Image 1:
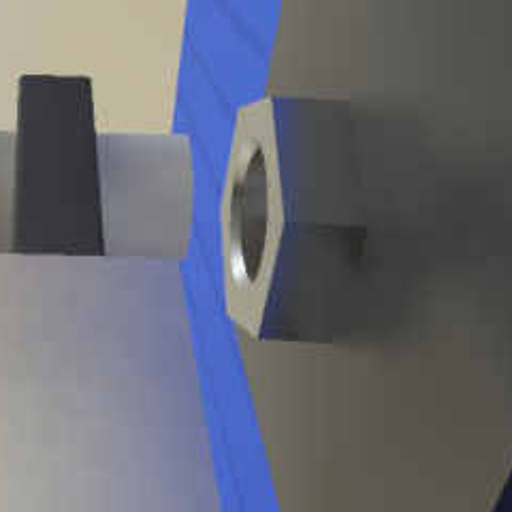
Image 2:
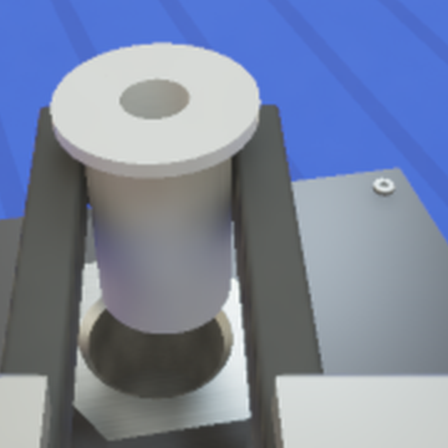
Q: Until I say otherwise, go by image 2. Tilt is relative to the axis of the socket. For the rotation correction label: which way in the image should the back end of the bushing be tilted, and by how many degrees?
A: Right, 2°
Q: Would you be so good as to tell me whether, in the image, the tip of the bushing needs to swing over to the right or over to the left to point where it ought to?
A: It needs to swing 2° over to the left.
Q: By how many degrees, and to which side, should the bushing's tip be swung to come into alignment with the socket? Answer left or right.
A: 2 degrees, left
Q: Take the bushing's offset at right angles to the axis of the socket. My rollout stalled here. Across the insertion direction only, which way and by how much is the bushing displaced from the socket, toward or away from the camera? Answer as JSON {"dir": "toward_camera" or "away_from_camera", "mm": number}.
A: {"dir": "away_from_camera", "mm": 1.2}
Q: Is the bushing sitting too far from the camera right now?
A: Yes
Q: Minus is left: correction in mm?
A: -1.4 mm
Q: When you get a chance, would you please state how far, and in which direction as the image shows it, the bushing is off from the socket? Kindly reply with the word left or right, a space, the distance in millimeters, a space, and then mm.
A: right 1.4 mm
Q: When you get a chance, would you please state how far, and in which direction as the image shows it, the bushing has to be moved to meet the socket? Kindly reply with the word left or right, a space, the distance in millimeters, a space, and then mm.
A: left 1.4 mm
